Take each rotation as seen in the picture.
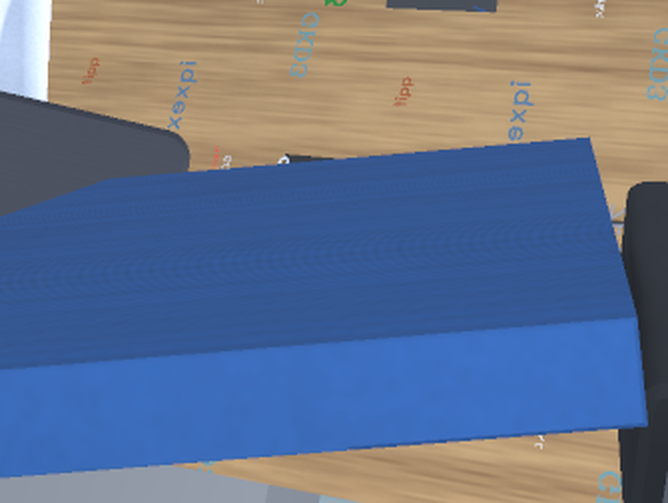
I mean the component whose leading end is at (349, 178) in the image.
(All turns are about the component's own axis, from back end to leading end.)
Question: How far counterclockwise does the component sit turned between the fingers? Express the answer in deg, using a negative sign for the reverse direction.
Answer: 6.6
